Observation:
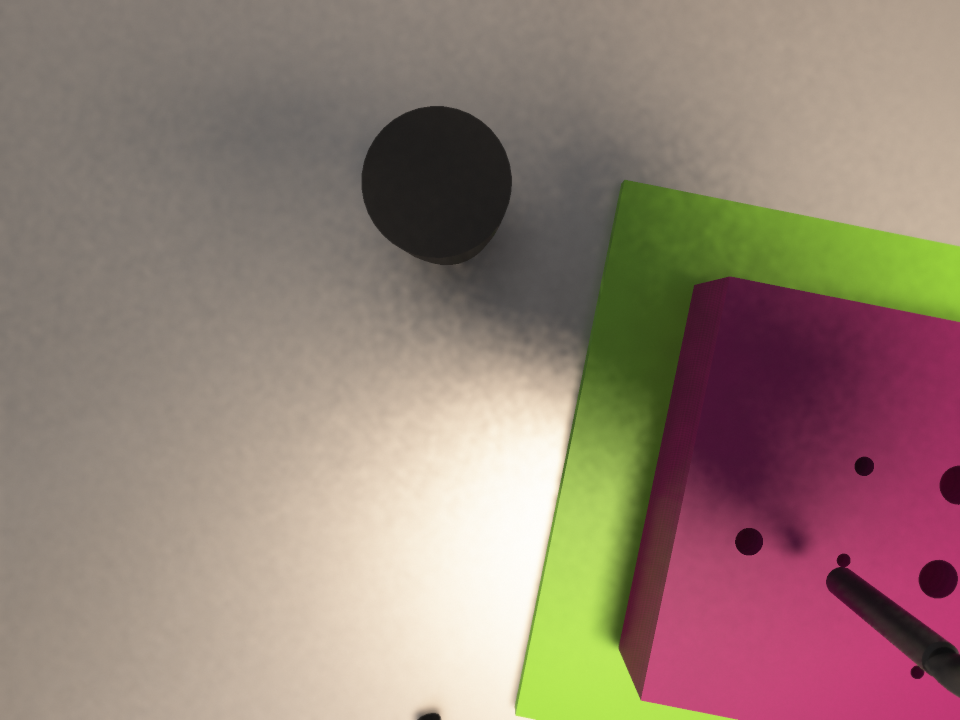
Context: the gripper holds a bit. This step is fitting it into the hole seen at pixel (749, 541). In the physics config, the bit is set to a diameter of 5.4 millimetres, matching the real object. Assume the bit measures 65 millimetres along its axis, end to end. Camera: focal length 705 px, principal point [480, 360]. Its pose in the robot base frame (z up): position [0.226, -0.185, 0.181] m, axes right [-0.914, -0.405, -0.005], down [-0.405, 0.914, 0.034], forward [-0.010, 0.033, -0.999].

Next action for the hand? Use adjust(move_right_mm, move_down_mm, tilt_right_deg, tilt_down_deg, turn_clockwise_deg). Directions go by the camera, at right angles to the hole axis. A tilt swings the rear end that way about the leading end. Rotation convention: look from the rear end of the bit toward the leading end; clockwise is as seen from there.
adjust(-11.4, -3.2, 0, -3, 0)
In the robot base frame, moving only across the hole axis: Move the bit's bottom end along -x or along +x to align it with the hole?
+x
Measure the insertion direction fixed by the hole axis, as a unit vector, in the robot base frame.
[0.00, 0.00, -1.00]
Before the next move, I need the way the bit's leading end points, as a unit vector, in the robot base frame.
[0.02, -0.05, -1.00]
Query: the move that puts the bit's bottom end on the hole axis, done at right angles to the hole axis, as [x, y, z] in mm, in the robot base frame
[11.7, 1.8, 0.0]
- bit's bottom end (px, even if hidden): [839, 580]
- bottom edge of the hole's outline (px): [748, 555]
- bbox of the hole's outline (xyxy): [735, 527, 763, 555]
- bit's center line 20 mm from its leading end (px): [905, 631]
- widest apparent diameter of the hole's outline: 28 px
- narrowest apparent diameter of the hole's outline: 27 px
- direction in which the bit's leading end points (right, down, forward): [0.00, -0.08, 1.00]
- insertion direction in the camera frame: [0.00, -0.03, 1.00]
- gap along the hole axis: 13.3 mm
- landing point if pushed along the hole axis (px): [806, 557]
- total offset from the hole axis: 11.9 mm
